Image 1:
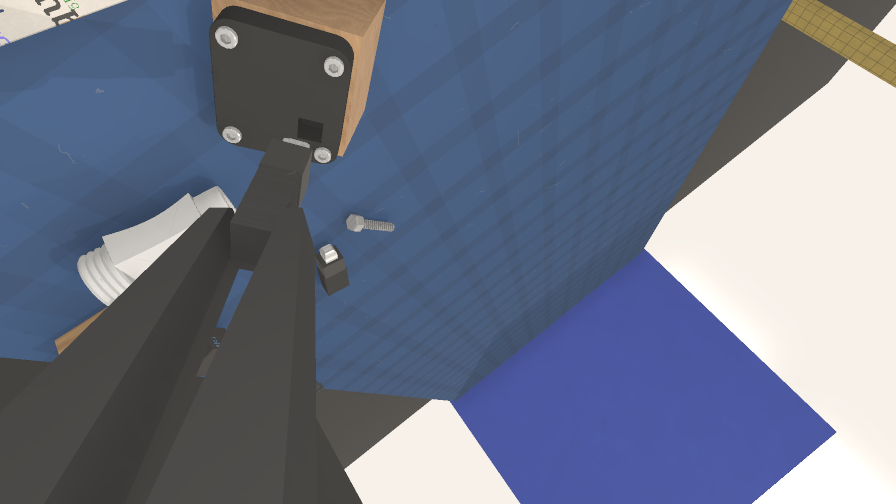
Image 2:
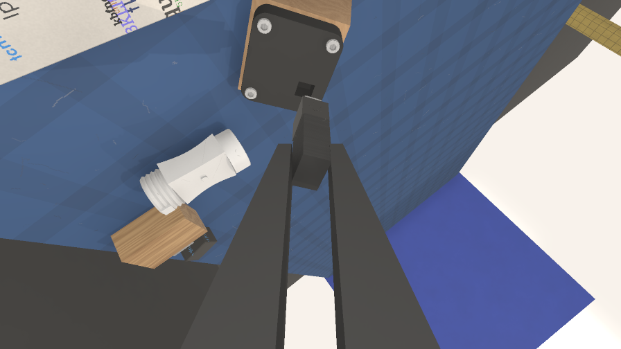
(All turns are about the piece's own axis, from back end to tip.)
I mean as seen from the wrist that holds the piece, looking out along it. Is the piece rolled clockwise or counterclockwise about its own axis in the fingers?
clockwise
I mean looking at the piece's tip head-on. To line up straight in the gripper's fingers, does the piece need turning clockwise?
yes
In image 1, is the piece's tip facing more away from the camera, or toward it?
away
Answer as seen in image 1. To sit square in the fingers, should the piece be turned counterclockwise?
yes
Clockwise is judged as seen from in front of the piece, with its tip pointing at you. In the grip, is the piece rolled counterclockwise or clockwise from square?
counterclockwise
